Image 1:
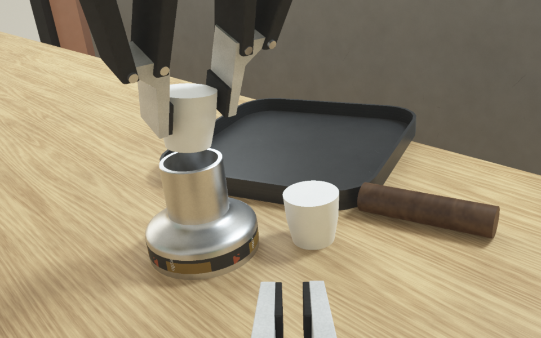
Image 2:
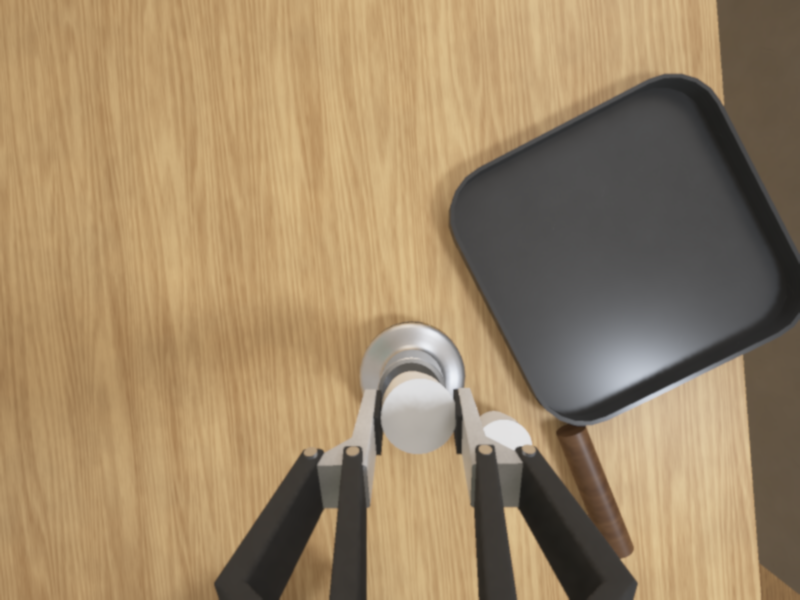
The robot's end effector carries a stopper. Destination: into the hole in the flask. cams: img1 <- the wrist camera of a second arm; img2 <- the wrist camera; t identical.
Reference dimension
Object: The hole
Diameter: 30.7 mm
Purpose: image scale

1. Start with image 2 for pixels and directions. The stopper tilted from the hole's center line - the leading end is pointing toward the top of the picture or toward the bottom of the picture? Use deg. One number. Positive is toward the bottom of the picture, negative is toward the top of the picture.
-2
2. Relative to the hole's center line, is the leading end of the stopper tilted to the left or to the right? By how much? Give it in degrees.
Left, 7 deg
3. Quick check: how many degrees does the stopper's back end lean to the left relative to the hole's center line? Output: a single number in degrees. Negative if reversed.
-7
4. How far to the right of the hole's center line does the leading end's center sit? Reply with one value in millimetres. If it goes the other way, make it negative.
0
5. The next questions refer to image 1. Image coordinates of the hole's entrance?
[190, 159]
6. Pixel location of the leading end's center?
[188, 144]
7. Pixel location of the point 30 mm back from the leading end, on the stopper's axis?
[186, 91]
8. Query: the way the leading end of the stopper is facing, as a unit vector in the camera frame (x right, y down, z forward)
[-0.03, 0.93, 0.38]
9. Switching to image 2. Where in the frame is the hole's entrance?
[411, 392]
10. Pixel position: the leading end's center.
[411, 396]
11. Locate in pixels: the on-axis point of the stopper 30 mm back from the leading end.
[419, 416]
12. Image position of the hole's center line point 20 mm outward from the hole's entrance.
[411, 402]
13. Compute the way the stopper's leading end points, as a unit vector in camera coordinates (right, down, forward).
[-0.08, -0.05, 1.00]
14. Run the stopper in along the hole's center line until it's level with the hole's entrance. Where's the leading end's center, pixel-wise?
[411, 392]
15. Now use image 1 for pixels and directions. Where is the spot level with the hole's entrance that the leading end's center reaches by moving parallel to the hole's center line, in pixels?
[190, 159]
